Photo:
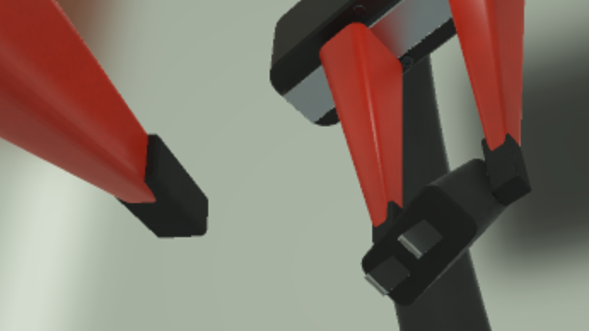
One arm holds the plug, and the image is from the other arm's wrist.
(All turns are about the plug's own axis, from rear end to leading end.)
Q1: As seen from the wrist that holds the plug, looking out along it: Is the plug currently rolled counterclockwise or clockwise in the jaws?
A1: Clockwise
